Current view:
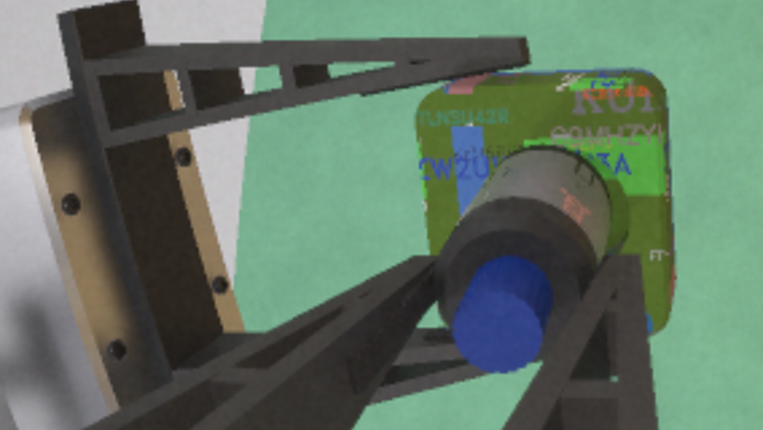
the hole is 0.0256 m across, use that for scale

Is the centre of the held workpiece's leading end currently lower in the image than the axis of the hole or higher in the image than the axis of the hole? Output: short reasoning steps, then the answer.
Leading end at [547, 205], hole at [559, 215]
Gap along the axis ≈ 8.8 mm
Pushed straight in, it lands at [556, 190]
Its miss has a component of 24.7 px toward the top of the picture
Scale that way ≈ 5.4 px/mm
Offset = 24.7 / 5.4 = 4.6 mm
Final answer: higher
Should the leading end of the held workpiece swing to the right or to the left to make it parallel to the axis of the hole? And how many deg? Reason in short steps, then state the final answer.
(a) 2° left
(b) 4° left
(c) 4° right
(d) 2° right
Leading end at [547, 205]
50 mm back along its center line: [500, 325]
If it were straight, that would be at [470, 323]
The difference has a component of 28.7 px to the right
At about 7.86 px/mm, that's 28.7 / 7.86 = 3.7 mm
Its rear end leans asin(3.7 / 50) = 4° that way, so its leading end points to the left
Final answer: c
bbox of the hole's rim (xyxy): [490, 146, 629, 281]
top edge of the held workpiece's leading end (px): [544, 153]
